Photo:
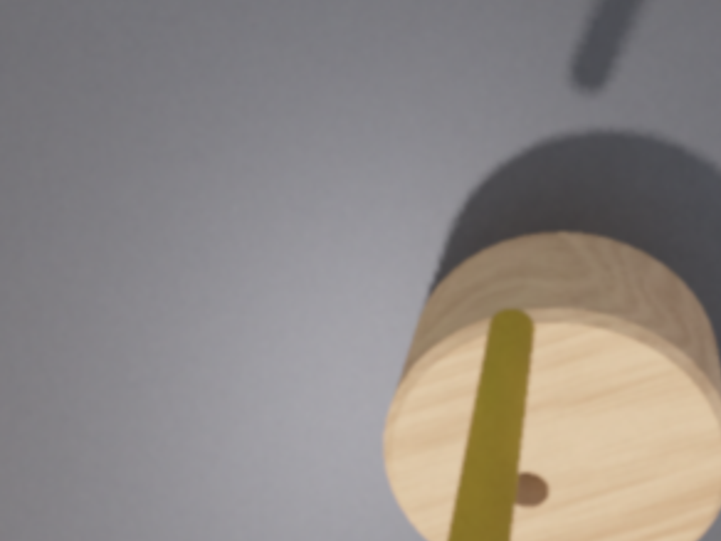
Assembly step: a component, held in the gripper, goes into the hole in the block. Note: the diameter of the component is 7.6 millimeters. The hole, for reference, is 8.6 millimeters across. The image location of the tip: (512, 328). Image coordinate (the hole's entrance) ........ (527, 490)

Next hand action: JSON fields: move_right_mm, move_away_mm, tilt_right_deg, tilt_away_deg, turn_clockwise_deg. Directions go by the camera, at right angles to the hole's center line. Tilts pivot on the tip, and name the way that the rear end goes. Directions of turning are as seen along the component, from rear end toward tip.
{"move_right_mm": 6.0, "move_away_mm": 40.3, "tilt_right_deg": 0, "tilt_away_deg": 0, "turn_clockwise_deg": 0}

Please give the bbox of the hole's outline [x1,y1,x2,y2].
[504, 472, 549, 508]

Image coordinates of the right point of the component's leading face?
(535, 331)

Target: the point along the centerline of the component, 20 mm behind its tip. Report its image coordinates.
(501, 399)

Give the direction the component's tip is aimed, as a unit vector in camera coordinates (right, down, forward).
[0.05, -0.46, 0.89]

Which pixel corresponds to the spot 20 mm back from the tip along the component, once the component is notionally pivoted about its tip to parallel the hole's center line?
(501, 399)

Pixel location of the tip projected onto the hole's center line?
(523, 523)

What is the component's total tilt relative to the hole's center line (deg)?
0°
